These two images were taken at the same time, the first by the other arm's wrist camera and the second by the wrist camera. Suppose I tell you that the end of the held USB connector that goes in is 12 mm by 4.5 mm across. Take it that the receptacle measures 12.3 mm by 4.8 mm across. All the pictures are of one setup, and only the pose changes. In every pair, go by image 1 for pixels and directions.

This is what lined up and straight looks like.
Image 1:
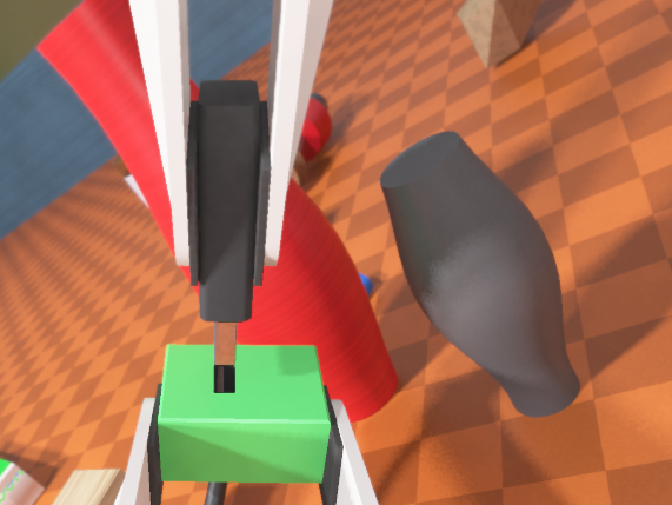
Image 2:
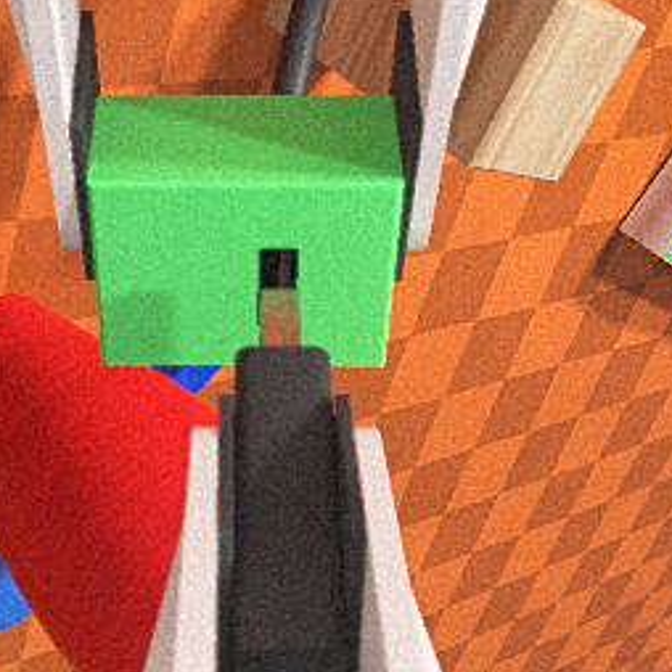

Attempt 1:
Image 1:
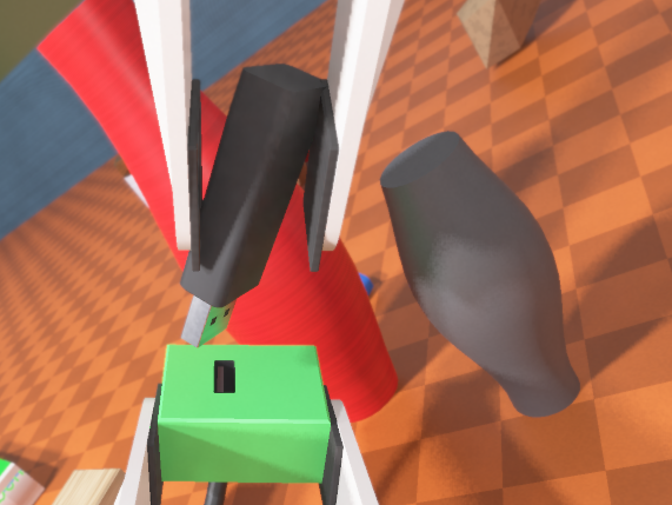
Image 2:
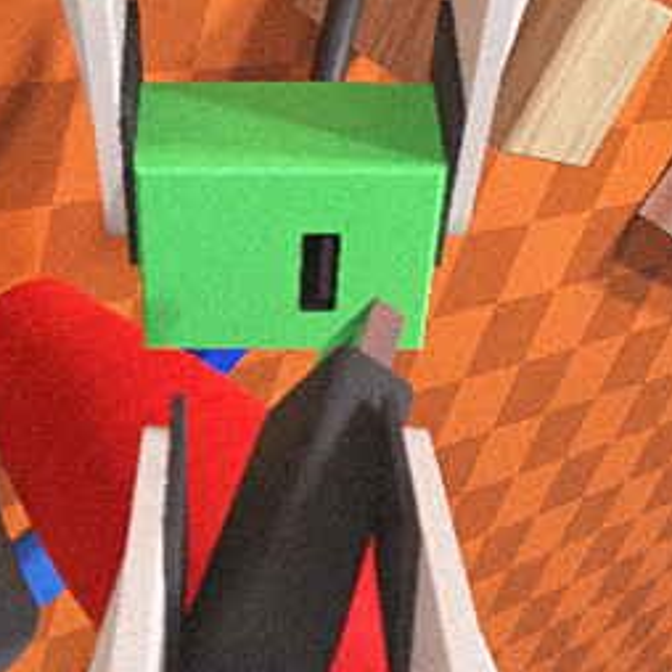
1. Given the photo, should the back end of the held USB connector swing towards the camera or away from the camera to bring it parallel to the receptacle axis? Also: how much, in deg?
away, 1°

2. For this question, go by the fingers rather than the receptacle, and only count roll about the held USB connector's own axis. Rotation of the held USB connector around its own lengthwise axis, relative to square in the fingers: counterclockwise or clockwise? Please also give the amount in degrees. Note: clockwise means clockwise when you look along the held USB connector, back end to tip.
clockwise, 32°

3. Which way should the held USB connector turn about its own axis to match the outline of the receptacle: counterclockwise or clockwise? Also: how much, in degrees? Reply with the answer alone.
counterclockwise, 32°

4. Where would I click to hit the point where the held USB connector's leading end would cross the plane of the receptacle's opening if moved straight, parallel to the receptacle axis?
(204, 378)

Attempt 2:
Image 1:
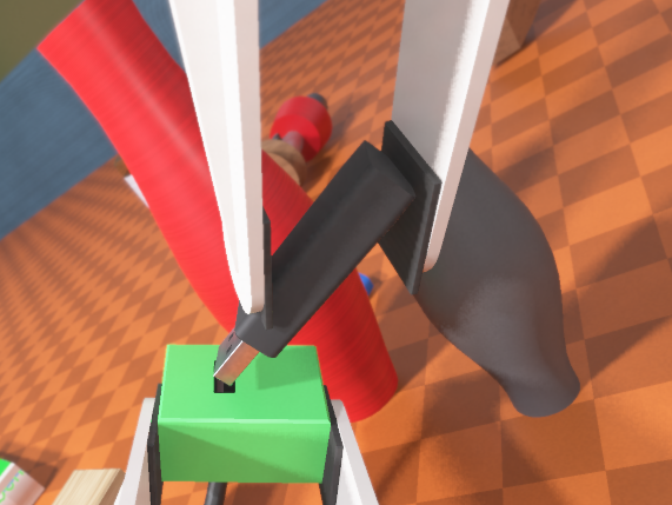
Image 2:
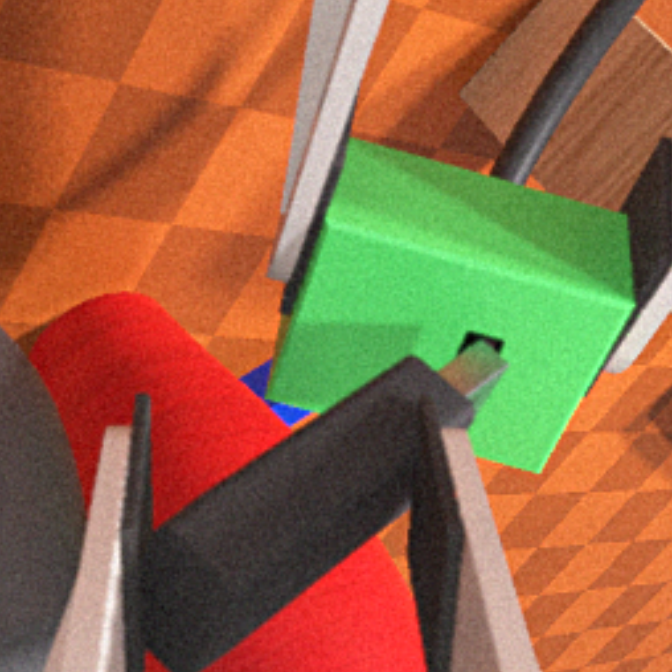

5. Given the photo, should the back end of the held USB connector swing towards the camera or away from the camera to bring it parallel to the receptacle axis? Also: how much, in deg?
away, 1°

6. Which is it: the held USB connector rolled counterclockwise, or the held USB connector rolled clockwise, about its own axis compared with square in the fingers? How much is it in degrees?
clockwise, 23°

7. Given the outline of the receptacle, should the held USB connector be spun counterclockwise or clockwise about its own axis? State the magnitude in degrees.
counterclockwise, 6°

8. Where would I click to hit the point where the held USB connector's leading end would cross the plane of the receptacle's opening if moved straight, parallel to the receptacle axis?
(223, 380)

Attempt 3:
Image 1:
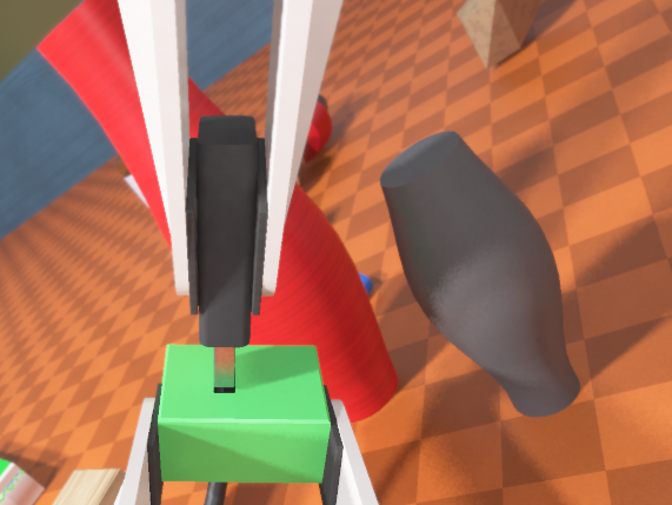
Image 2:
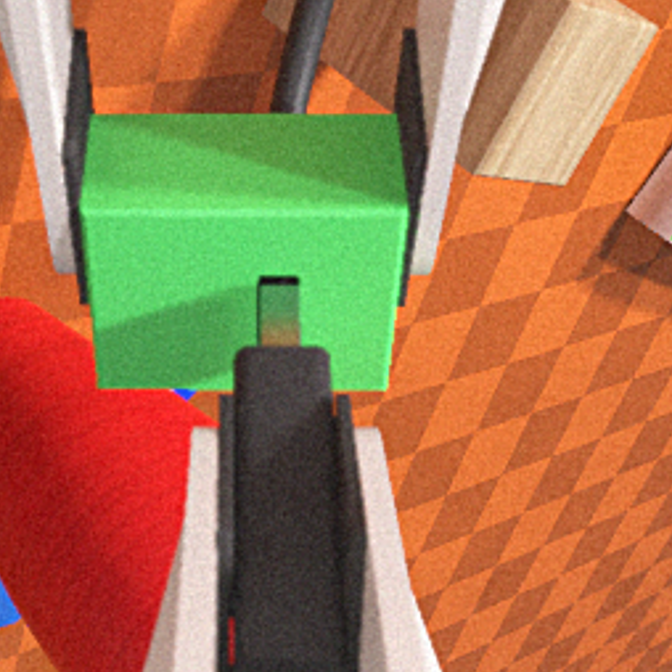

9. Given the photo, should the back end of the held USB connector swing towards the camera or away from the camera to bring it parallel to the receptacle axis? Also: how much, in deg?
0°

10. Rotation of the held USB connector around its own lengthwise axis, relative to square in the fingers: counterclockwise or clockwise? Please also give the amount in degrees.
0°

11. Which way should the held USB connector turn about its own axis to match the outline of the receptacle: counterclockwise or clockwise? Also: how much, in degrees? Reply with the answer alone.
0°

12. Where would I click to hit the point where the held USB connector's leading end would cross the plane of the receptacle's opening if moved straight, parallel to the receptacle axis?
(224, 376)

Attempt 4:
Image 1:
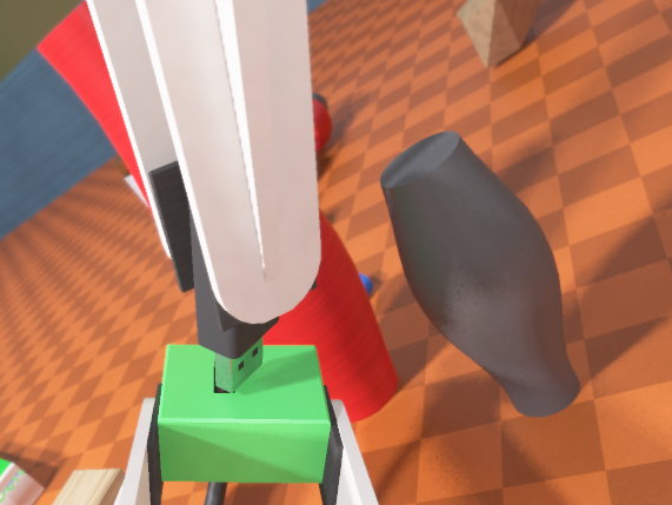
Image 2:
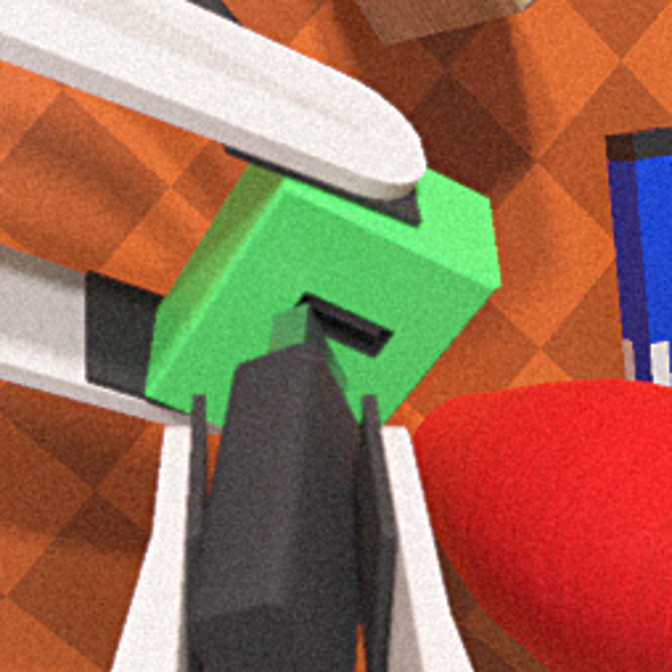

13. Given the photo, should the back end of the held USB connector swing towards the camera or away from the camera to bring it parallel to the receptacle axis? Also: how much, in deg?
away, 5°

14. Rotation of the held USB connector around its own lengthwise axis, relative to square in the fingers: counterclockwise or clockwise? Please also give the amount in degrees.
counterclockwise, 26°

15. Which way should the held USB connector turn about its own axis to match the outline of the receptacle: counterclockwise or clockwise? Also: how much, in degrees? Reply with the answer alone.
counterclockwise, 36°

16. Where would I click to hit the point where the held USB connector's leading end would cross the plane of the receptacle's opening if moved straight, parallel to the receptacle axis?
(239, 381)

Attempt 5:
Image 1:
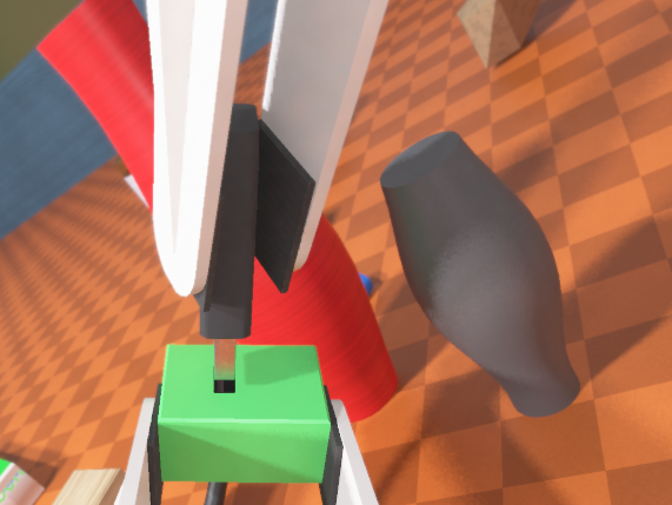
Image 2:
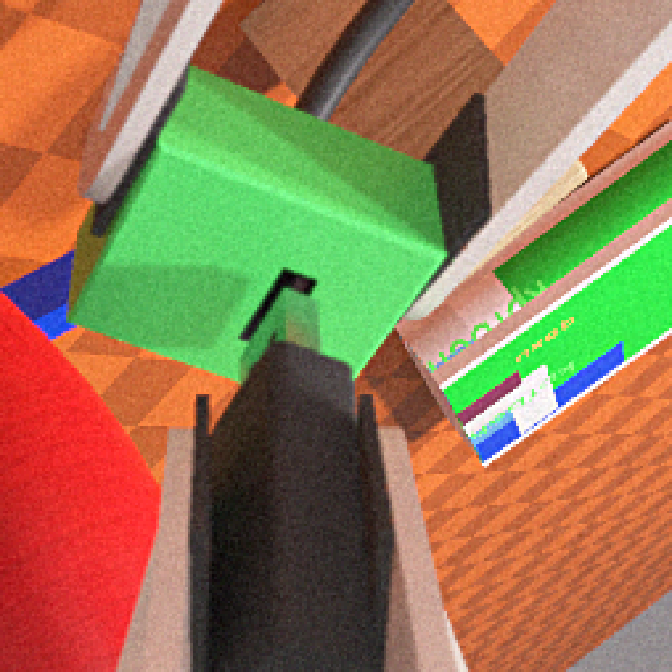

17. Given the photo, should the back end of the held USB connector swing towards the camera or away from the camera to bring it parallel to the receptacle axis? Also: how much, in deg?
0°

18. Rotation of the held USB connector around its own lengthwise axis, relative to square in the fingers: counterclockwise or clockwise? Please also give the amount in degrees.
clockwise, 25°

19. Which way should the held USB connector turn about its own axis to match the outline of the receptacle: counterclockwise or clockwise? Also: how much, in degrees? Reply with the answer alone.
0°

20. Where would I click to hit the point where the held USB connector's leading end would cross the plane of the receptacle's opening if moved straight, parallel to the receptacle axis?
(224, 376)
